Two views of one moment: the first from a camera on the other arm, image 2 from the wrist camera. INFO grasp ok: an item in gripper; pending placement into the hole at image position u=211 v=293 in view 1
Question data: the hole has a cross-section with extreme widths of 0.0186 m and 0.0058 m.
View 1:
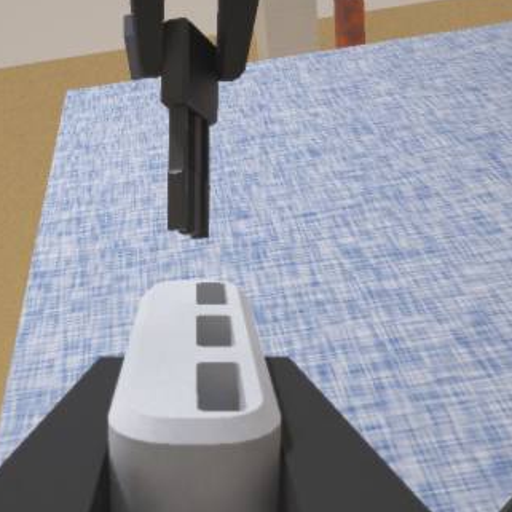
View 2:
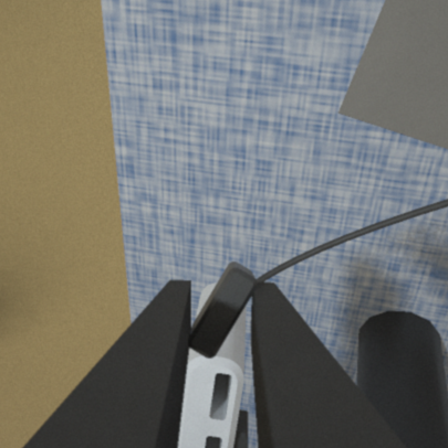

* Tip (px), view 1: (188, 234)
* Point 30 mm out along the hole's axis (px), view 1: (212, 129)
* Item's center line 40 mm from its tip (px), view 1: (190, 70)
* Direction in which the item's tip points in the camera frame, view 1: [-0.01, 0.99, -0.10]
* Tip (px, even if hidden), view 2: (222, 287)
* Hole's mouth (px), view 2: (220, 396)
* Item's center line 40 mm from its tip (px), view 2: (222, 307)
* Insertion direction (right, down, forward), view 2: [0.07, -0.30, 0.95]
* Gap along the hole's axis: 4.5 mm
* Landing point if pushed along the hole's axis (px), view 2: (223, 281)
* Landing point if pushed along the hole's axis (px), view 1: (188, 253)
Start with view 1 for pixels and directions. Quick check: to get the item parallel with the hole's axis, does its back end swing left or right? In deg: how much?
Left, 1°
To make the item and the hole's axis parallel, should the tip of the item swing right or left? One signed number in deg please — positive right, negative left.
1
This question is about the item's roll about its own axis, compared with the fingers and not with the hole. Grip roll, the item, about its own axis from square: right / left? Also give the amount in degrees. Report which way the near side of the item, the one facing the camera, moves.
Left, 30°
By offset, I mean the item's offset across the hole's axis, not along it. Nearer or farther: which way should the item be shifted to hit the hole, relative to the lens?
Nearer
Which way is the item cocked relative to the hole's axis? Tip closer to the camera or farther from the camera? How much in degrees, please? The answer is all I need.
Closer, 18°
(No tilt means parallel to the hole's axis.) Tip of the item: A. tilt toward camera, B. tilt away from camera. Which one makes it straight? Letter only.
B
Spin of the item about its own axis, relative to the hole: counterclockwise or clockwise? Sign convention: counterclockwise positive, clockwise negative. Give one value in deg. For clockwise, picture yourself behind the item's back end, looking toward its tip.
-23
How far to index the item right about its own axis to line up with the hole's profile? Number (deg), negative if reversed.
23
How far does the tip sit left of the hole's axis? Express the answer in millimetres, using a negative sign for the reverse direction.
4.7
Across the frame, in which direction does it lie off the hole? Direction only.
left
